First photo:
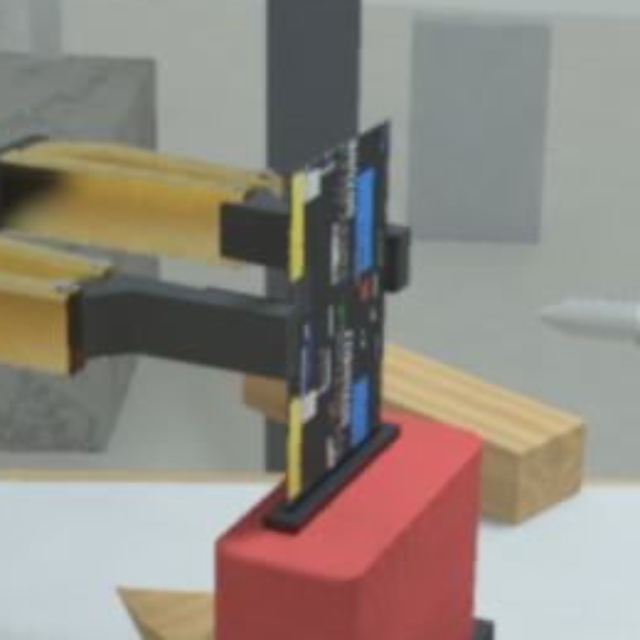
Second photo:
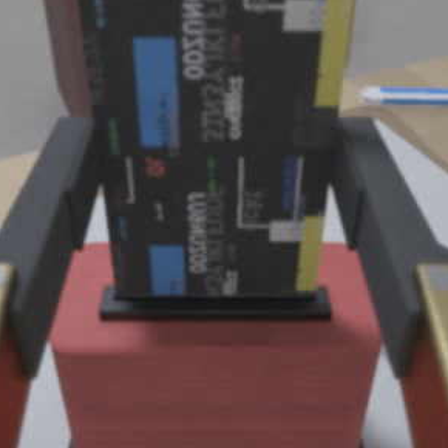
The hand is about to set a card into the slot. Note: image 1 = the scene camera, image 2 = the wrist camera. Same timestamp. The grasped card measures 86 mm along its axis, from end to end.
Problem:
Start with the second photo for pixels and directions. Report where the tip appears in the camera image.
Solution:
[215, 293]
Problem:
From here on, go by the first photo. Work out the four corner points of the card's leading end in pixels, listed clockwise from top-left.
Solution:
[288, 502], [376, 422], [379, 423], [291, 503]
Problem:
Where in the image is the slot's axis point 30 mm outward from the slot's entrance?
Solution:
[337, 361]
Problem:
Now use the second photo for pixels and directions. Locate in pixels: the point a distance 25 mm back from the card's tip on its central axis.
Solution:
[215, 224]
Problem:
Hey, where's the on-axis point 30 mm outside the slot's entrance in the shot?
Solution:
[215, 213]
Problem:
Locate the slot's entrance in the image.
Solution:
[215, 297]
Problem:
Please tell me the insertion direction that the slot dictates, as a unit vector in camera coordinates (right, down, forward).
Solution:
[0.00, 0.86, 0.51]
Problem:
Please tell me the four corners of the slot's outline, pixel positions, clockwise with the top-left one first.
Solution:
[118, 295], [312, 295], [313, 299], [117, 299]
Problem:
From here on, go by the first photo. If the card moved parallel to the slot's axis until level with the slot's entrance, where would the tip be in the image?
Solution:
[335, 466]
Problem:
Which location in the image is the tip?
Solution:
[336, 460]
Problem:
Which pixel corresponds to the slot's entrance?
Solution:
[335, 466]
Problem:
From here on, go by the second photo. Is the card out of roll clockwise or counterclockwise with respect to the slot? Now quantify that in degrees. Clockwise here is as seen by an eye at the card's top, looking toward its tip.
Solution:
0 degrees
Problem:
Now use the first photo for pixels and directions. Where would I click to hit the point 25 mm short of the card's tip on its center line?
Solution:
[337, 373]
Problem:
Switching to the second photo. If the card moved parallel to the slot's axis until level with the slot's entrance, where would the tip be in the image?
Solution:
[215, 297]
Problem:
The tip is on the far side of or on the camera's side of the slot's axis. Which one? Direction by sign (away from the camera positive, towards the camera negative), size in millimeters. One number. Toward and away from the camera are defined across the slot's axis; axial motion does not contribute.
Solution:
0.0
